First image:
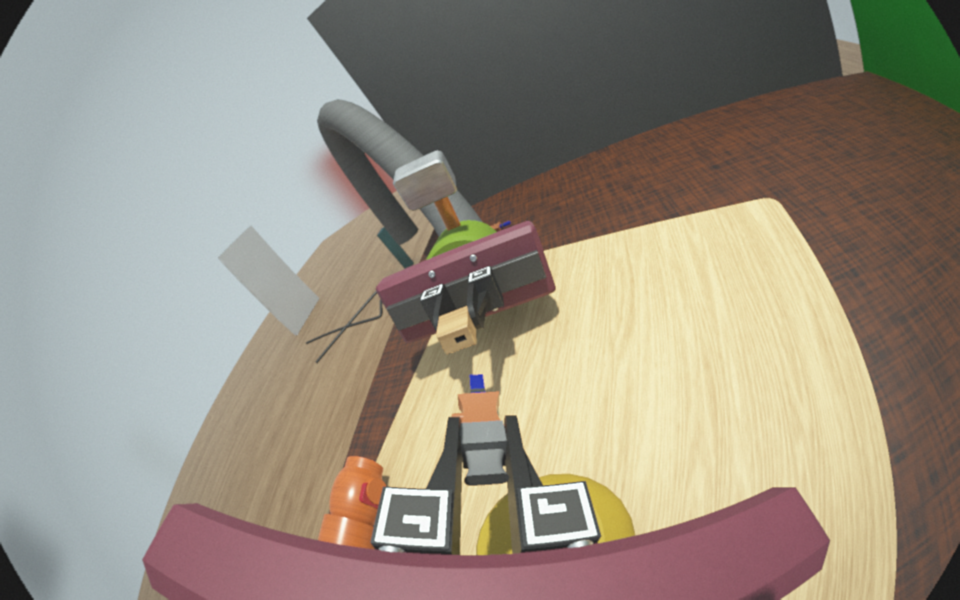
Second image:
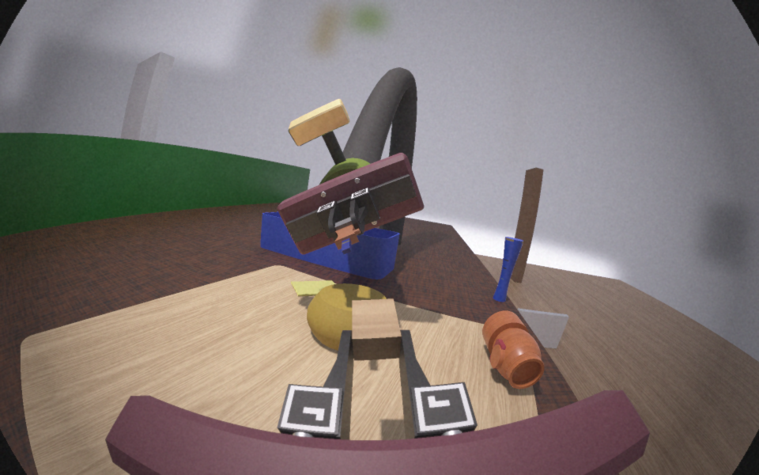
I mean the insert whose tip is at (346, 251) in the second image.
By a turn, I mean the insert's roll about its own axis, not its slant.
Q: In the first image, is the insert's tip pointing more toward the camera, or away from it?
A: Away
